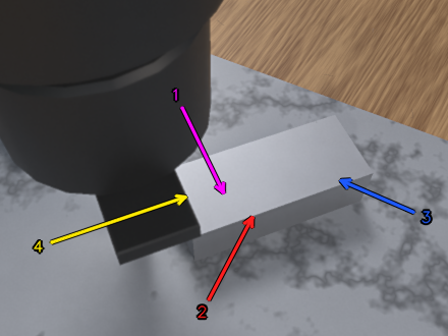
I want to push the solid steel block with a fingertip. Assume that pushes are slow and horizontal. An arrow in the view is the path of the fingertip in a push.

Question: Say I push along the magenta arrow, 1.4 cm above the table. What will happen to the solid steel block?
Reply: It slides, and turns counterclockwise by about 25° (seen from above).

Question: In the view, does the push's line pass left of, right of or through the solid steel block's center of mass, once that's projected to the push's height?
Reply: Left of it

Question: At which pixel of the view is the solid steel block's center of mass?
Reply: (266, 186)

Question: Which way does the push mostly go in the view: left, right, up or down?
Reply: down

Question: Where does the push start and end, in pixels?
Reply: From (182, 107) to (223, 192)
